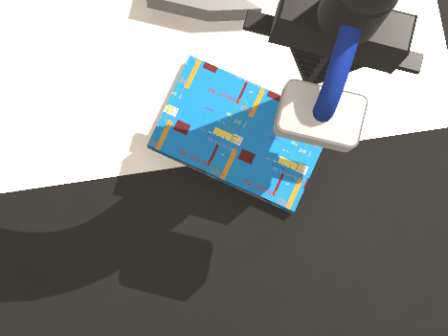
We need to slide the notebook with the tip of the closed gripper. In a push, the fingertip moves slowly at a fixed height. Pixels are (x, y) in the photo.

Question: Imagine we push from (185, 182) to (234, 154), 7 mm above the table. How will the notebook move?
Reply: It slides, and turns counterclockwise by about 10° (seen from above).

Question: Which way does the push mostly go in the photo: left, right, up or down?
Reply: right
